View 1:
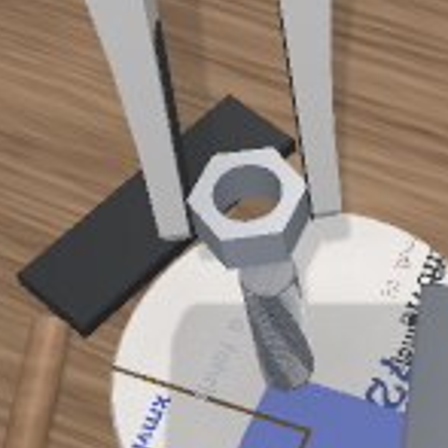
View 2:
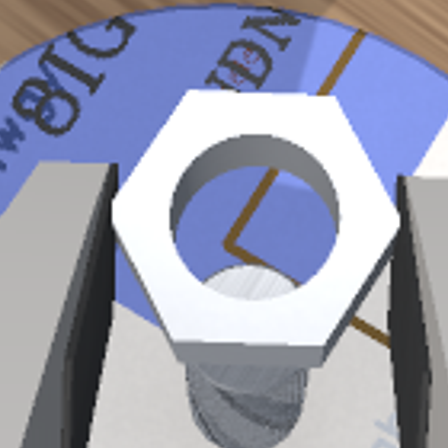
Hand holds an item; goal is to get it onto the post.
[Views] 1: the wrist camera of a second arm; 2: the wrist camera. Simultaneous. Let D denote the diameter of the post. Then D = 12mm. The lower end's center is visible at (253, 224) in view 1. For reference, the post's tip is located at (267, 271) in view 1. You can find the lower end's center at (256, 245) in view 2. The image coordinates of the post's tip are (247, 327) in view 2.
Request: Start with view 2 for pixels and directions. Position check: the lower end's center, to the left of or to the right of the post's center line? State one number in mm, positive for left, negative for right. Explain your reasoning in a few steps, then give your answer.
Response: Lower end at (256, 245), post at (247, 327)
Gap along the axis ≈ 21.1 mm
Pushed straight on, it lands at (255, 296)
Its miss has a component of 6.4 px right
Scale that way ≈ 11.46 px/mm
Offset = 6.4 / 11.46 = 0.6 mm
Final answer: -0.6
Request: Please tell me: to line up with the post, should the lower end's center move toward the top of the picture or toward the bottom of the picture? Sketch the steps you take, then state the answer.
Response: Lower end at (256, 245), post at (247, 327)
Gap along the axis ≈ 21.1 mm
Pushed straight on, it lands at (255, 296)
Its miss has a component of 31.0 px toward the top of the picture
Scale that way ≈ 11.33 px/mm
Offset = 31.0 / 11.33 = 2.7 mm
Final answer: down
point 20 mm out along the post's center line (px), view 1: (255, 215)
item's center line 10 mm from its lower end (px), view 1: (247, 193)
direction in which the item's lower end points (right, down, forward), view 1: [0.02, 0.61, 0.79]
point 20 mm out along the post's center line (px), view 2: (248, 281)
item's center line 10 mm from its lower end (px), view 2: (255, 216)
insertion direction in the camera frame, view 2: [-0.08, 0.32, 0.94]
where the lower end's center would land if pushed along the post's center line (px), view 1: (266, 283)
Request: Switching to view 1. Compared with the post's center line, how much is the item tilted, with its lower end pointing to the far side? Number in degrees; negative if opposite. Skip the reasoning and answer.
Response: 0
